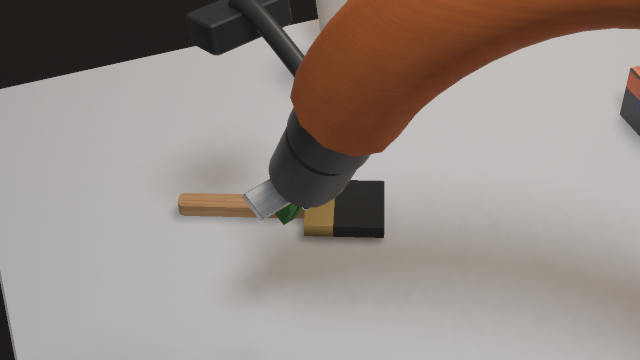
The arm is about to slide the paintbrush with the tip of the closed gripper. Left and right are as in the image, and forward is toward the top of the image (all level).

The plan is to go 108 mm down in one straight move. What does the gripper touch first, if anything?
The table
